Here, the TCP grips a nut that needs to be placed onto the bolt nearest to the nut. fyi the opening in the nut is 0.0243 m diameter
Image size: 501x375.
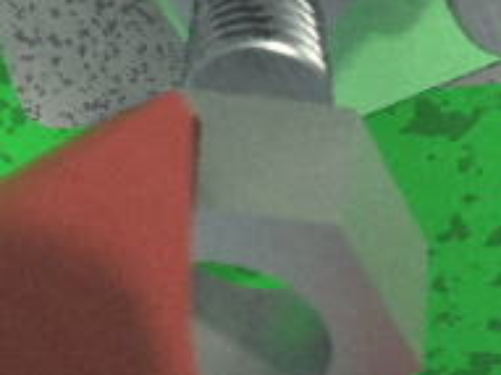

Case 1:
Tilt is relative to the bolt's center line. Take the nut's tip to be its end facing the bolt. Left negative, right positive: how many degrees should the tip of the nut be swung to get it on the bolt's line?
-9°
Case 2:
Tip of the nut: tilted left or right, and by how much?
Right by 9°
